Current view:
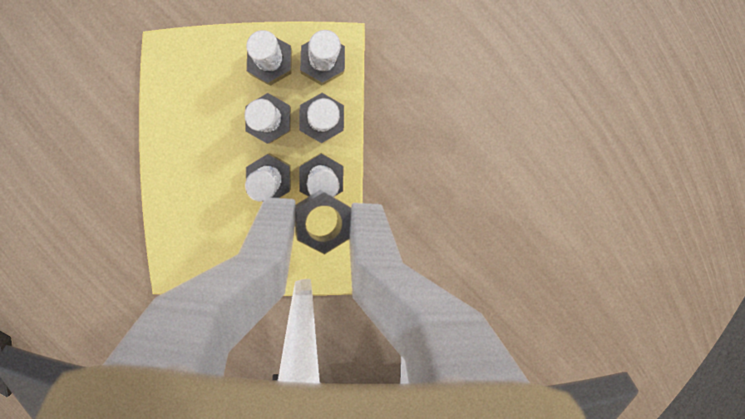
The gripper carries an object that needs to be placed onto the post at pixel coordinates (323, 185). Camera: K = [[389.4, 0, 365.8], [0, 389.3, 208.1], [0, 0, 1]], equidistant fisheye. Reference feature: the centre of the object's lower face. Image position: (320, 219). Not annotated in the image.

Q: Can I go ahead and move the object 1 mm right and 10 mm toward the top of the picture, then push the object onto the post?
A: Not yet. Swing the object's back end 6° left and 2° toward the bottom of the picture, pivoting on its leading end. Then make that move, and push it straight on.
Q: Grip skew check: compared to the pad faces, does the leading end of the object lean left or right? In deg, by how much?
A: 8° left
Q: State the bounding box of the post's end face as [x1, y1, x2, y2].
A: [307, 170, 338, 200]
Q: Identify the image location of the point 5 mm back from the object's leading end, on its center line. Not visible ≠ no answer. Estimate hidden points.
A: (322, 221)
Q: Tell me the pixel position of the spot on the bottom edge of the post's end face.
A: (323, 200)
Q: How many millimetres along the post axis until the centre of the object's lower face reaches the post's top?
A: Can't tell exactly from nearly end-on: about 0 to 4 mm. A look from the side would help.
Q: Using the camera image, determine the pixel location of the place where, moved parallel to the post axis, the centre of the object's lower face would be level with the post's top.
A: (320, 218)
